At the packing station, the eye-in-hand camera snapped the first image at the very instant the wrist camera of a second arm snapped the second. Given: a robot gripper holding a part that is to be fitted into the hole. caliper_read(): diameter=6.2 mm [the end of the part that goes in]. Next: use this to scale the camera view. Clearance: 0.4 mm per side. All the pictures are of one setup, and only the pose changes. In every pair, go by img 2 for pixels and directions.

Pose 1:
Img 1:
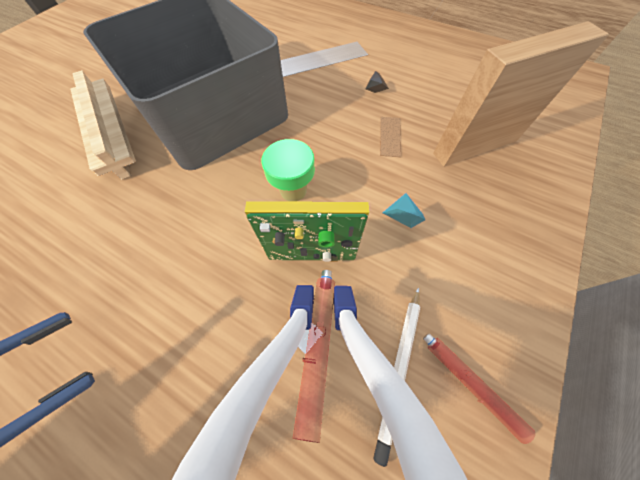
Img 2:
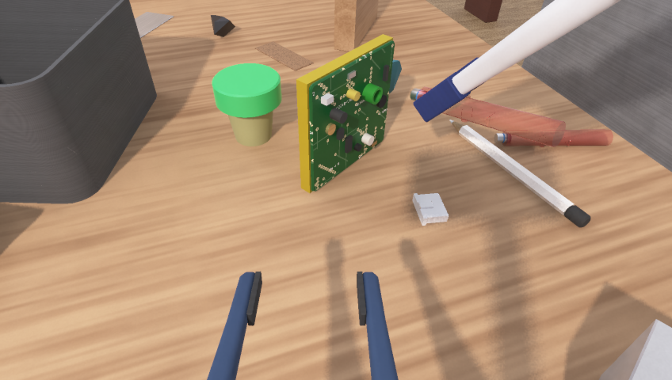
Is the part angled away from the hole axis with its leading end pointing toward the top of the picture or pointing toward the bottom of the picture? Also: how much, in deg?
Down, 5°

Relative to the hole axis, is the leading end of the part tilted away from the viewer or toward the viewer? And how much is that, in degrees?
Away, 11°

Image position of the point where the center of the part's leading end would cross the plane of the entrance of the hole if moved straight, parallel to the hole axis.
(379, 80)

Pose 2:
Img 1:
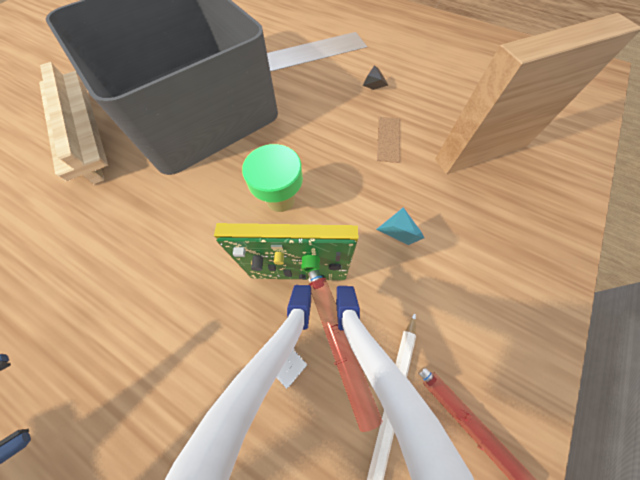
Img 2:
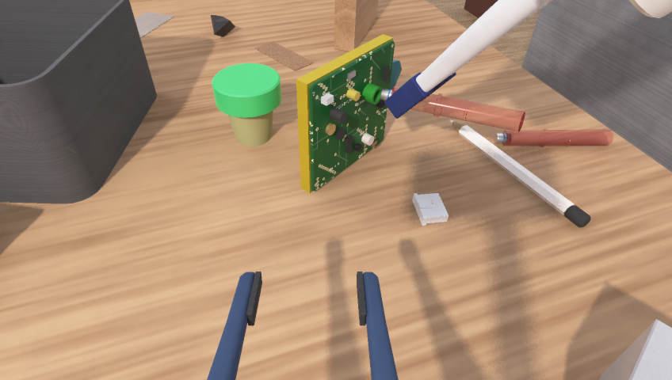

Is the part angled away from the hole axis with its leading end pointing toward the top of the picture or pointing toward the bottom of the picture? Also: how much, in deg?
Down, 11°

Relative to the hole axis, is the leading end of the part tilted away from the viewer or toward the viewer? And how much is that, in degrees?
Toward, 19°

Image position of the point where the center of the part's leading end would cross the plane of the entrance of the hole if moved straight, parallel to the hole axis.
(379, 92)
